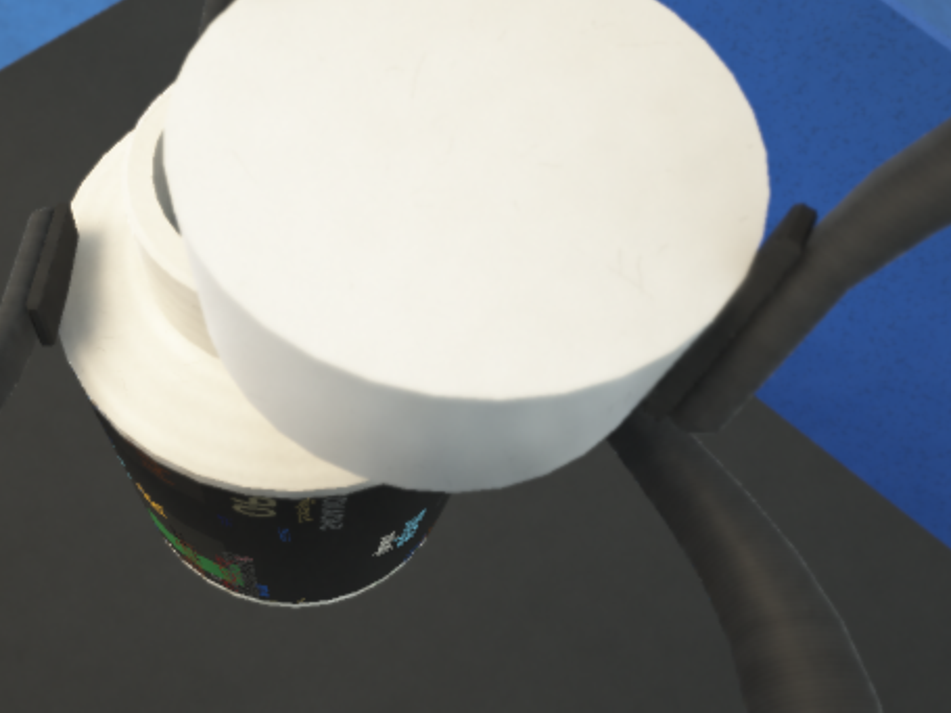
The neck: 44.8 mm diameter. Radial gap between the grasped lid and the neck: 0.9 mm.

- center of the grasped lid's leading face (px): (427, 259)
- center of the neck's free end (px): (294, 158)
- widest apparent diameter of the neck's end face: 334 px
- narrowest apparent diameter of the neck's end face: 257 px
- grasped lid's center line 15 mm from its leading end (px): (443, 179)
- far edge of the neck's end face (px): (313, 46)
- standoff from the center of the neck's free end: 3.6 mm
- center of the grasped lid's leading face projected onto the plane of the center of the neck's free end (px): (423, 276)
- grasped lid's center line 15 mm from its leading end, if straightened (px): (447, 175)

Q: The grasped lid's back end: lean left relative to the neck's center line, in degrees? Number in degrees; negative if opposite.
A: 2

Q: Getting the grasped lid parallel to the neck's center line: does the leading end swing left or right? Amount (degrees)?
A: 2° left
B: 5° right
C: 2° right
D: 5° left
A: A

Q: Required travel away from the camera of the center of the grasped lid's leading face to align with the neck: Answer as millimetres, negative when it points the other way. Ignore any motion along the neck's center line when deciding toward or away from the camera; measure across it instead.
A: 15.7

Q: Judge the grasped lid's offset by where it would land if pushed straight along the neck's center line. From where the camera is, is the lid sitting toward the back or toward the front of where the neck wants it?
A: front

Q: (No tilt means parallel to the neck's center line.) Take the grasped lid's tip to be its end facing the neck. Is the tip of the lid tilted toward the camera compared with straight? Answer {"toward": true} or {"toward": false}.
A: {"toward": false}

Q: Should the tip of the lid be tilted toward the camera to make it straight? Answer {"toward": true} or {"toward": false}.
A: {"toward": true}
